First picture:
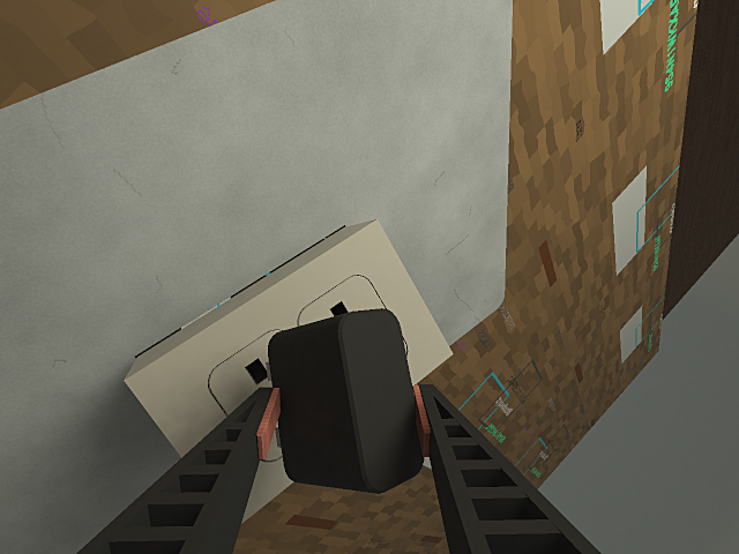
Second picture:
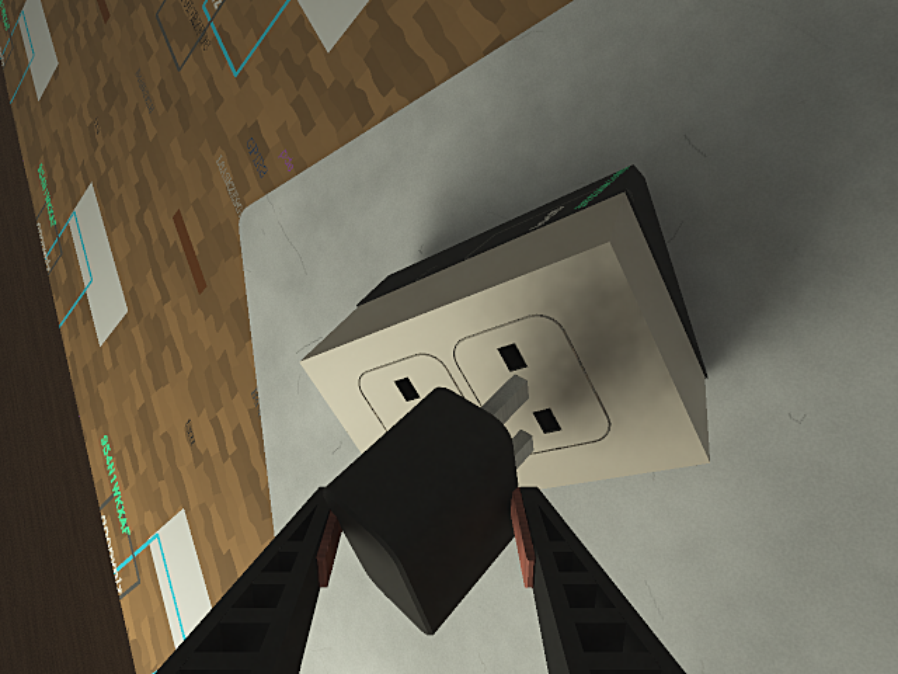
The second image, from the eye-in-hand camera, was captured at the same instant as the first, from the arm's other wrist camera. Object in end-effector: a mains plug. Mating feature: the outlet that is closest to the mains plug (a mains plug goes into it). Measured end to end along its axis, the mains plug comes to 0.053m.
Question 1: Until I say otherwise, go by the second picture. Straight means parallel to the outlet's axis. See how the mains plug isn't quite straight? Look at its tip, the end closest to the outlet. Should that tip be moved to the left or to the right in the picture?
Left
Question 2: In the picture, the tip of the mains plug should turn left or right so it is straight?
left
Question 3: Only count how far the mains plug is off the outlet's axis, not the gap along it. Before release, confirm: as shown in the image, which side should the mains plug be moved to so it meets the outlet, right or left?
Left
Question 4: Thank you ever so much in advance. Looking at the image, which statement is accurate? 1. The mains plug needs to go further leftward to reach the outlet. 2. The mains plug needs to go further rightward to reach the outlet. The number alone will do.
1
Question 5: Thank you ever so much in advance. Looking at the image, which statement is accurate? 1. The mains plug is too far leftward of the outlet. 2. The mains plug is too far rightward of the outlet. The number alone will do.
2
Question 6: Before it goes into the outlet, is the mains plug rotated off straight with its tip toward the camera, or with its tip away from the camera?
It's rotated with its tip toward the camera.
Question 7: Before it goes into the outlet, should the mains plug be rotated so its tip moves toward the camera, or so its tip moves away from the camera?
It should be rotated so its tip moves away from the camera.
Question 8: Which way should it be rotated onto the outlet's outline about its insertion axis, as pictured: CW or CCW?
CCW
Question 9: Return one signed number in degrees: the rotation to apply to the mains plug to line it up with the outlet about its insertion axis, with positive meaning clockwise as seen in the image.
-29
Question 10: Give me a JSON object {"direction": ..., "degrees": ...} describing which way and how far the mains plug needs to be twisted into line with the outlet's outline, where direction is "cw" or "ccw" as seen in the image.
{"direction": "ccw", "degrees": 29}
